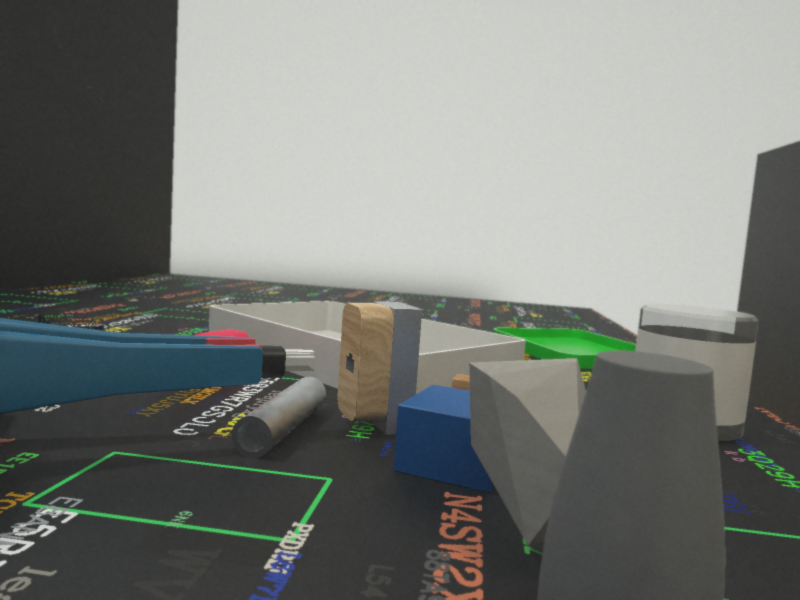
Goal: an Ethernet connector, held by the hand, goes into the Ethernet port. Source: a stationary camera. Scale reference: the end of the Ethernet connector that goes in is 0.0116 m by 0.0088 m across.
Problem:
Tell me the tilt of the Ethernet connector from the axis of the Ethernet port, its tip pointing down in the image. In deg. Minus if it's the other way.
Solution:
1
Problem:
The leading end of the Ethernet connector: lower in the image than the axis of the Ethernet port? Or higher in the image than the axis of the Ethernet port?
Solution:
higher
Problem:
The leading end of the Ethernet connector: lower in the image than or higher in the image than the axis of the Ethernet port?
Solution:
higher
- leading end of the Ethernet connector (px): (312, 361)
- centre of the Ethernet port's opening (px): (350, 364)
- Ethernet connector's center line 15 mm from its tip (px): (282, 361)
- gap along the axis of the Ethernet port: 20 mm
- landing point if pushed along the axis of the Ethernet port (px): (350, 360)
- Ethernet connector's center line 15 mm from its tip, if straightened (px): (282, 362)
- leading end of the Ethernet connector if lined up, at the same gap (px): (312, 365)
